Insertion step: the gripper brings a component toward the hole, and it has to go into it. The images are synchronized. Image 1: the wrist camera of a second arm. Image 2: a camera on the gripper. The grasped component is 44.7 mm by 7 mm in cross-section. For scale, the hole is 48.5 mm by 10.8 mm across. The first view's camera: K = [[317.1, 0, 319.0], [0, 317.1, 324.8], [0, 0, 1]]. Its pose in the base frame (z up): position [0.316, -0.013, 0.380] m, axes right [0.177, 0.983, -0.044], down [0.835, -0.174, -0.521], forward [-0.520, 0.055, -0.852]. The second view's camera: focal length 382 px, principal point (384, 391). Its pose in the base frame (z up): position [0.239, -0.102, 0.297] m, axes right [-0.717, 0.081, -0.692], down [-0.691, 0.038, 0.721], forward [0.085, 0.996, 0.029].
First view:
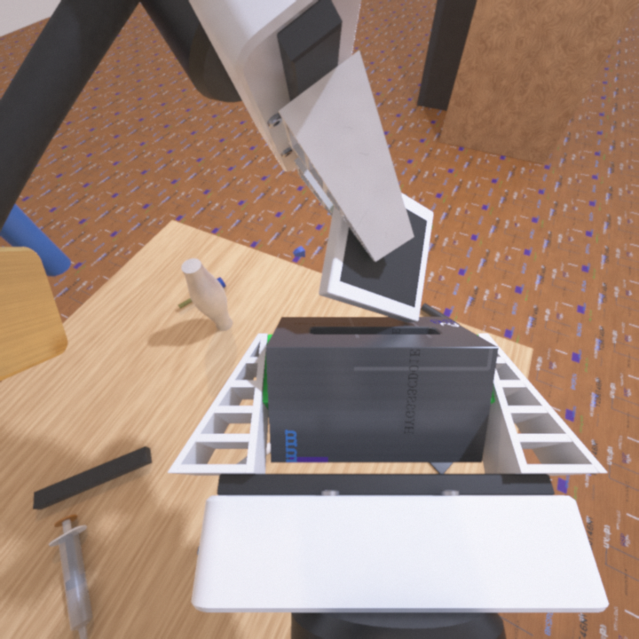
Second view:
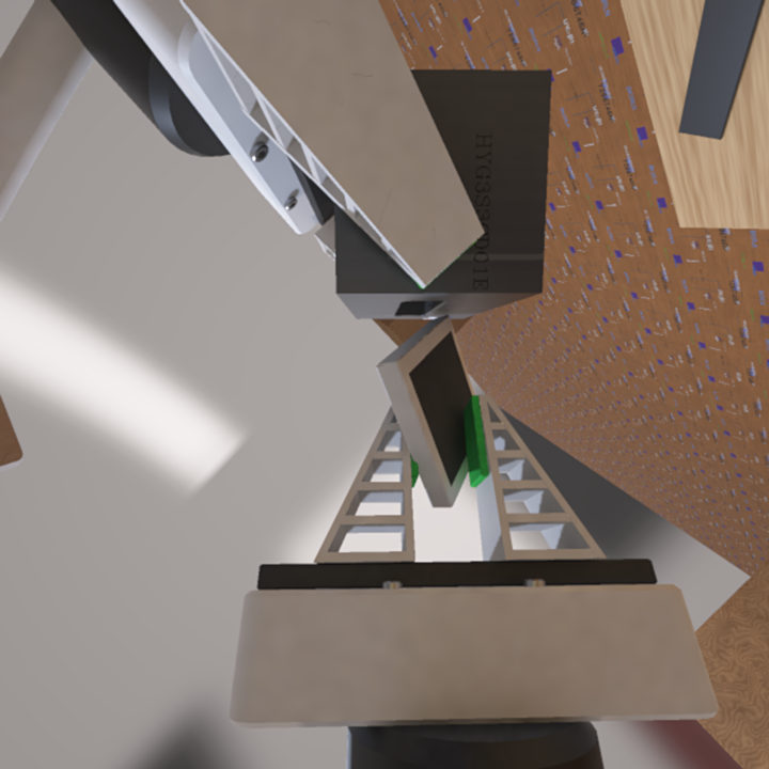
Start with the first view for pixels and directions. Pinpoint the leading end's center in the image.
(371, 309)
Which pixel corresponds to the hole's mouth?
(374, 330)
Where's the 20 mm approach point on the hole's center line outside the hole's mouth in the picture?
(376, 277)
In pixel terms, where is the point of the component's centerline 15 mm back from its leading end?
(377, 271)
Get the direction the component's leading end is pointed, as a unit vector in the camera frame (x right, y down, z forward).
[-0.17, 0.98, -0.12]
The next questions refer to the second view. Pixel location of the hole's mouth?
(416, 310)
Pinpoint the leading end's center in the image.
(416, 336)
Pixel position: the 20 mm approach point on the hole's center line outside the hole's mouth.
(415, 375)
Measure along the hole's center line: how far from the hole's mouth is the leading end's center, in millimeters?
8.0 mm
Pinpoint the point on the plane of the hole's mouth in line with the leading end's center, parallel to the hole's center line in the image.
(417, 310)
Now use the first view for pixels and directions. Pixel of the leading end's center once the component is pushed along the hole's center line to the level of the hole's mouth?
(370, 330)
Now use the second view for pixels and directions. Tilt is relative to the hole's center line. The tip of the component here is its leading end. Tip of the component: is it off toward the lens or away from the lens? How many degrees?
Toward the lens, 13°
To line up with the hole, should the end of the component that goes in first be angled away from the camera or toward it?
away
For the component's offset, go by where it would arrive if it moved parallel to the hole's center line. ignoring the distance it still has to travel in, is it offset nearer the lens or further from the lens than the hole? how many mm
nearer the lens, 1.1 mm
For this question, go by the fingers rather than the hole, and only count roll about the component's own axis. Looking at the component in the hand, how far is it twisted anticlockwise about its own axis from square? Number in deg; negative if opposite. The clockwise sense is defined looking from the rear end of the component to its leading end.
29
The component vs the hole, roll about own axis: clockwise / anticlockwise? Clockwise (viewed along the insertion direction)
anticlockwise
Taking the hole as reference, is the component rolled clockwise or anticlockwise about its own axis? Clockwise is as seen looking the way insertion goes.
anticlockwise
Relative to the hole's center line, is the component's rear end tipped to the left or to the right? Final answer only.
right
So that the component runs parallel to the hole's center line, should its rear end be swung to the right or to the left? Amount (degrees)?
left, 20 degrees
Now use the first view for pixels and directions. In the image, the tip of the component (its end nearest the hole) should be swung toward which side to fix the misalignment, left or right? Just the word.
right
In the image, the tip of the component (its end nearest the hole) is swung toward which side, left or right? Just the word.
left
